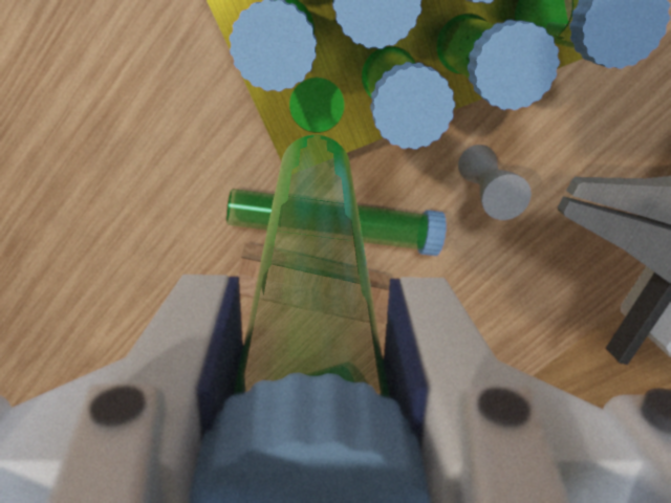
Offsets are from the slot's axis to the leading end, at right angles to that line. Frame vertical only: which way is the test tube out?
Toward the bottom
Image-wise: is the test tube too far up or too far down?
Too far down
